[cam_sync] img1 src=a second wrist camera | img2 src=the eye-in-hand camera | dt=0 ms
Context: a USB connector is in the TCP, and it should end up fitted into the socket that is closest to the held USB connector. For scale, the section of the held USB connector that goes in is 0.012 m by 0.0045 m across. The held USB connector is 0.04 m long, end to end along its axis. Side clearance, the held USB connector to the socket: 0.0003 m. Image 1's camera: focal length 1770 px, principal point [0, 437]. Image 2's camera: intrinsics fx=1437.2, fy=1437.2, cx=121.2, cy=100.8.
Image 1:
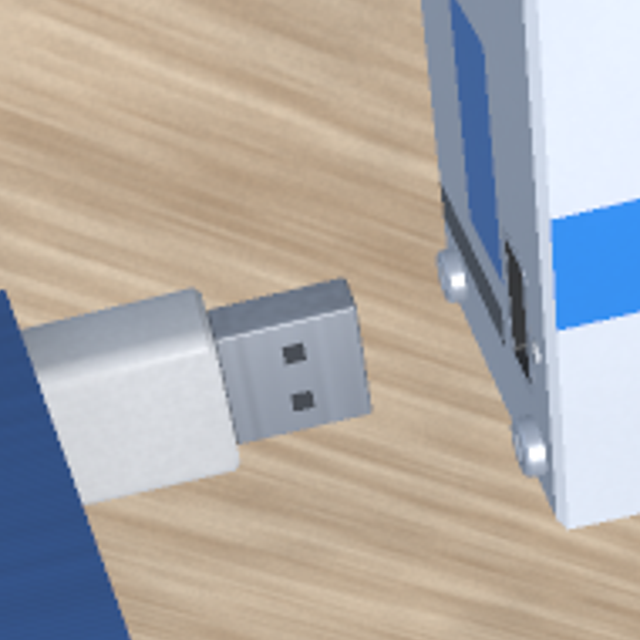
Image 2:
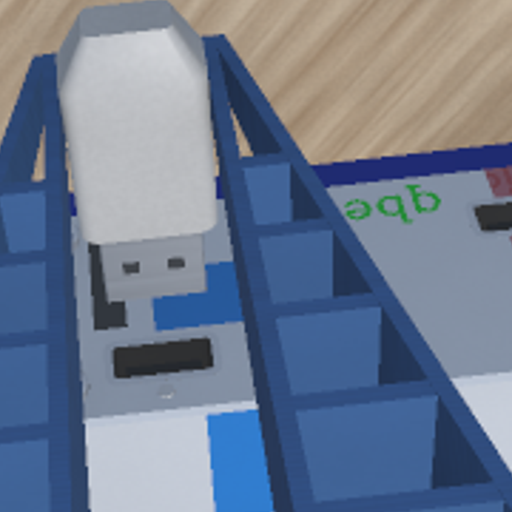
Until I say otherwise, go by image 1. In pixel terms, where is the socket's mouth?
[517, 312]
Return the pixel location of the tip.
[359, 345]
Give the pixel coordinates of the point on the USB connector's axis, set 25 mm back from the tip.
[73, 413]
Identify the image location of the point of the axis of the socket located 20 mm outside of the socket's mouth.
[283, 367]
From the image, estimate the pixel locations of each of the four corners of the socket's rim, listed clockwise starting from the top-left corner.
[504, 234], [522, 269], [530, 387], [513, 351]
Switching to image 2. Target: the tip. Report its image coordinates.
[155, 284]
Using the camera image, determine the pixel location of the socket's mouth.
[162, 358]
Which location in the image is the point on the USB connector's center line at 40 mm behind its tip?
[125, 20]
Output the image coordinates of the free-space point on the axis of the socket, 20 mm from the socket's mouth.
[150, 247]
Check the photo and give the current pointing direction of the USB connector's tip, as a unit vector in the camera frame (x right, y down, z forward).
[0.09, 0.76, 0.64]
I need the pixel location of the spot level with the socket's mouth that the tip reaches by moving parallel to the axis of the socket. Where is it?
[164, 356]
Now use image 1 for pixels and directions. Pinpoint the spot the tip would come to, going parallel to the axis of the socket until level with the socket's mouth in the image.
[516, 308]
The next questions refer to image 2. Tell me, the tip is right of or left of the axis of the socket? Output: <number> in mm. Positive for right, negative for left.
0
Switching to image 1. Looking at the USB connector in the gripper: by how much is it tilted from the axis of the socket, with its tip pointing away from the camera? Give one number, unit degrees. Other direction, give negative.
0.1
